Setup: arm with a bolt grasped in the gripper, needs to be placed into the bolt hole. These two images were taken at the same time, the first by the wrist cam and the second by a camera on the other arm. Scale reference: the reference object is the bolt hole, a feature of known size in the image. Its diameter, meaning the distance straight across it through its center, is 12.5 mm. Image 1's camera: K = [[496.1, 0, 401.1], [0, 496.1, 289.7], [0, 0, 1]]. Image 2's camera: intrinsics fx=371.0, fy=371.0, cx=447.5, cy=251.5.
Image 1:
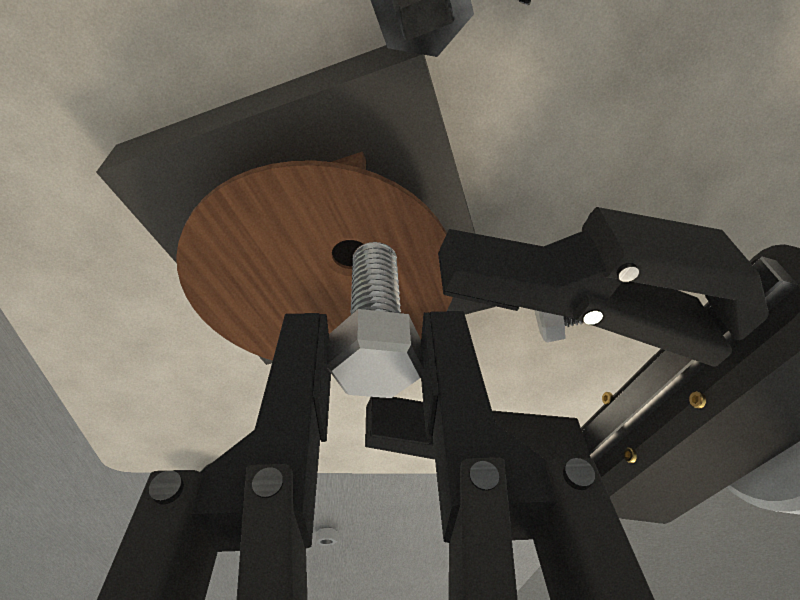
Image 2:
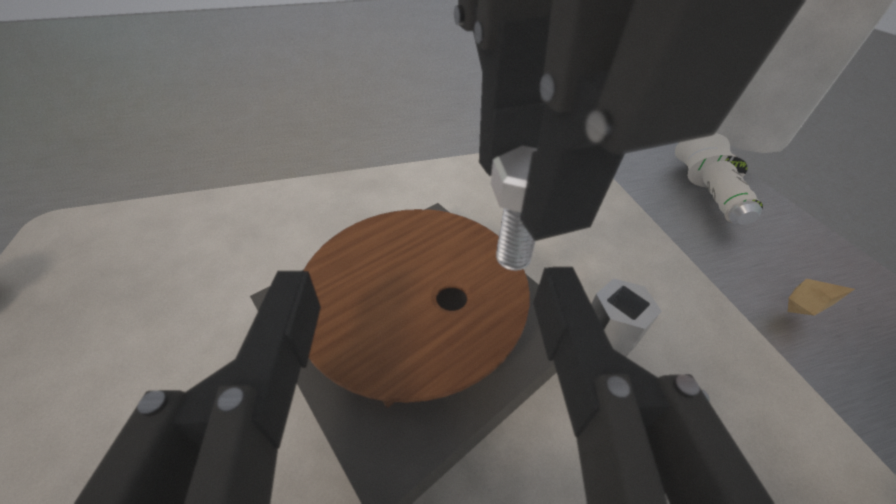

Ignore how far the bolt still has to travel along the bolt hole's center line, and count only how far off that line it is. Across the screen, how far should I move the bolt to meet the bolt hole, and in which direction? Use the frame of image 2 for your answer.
20.7 mm to the left
